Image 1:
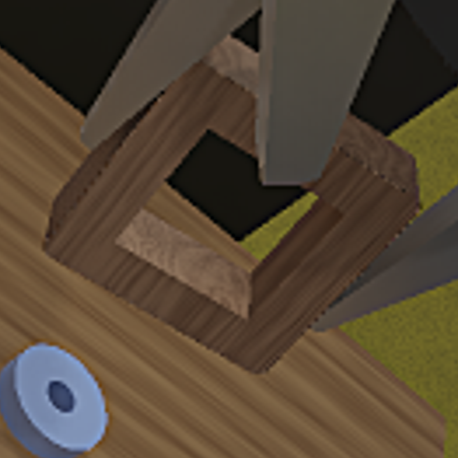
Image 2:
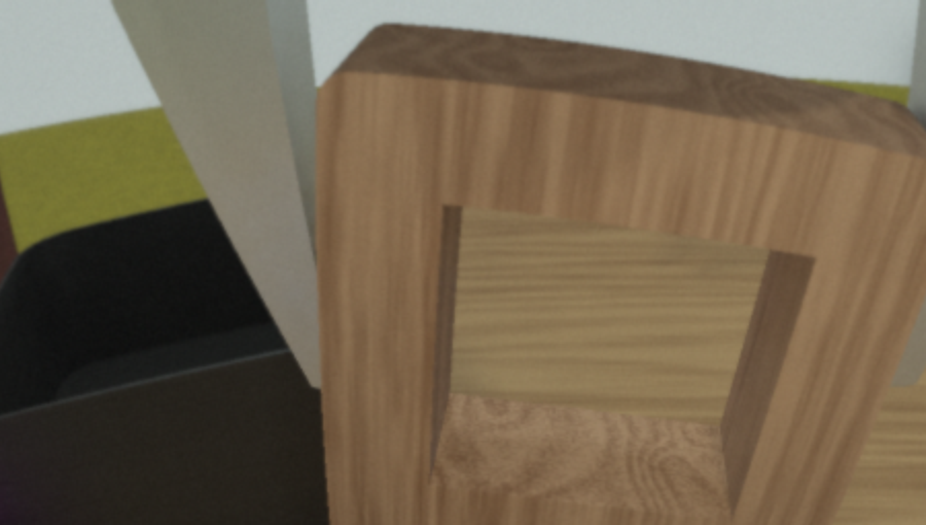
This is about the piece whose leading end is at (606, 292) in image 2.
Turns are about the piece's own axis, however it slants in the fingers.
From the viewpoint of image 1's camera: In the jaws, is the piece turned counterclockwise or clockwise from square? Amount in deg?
9° counterclockwise

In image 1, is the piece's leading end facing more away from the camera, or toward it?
toward
